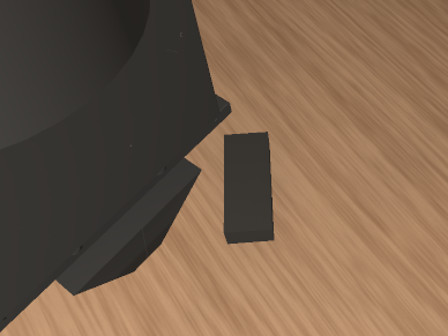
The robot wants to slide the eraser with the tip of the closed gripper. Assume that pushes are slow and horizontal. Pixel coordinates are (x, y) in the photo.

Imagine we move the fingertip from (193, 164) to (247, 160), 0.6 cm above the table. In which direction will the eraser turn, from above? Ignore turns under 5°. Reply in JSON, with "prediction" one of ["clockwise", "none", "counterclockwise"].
{"prediction": "clockwise"}

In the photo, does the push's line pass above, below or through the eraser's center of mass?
Above it

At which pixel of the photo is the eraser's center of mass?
(248, 185)

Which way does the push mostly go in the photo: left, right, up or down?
right
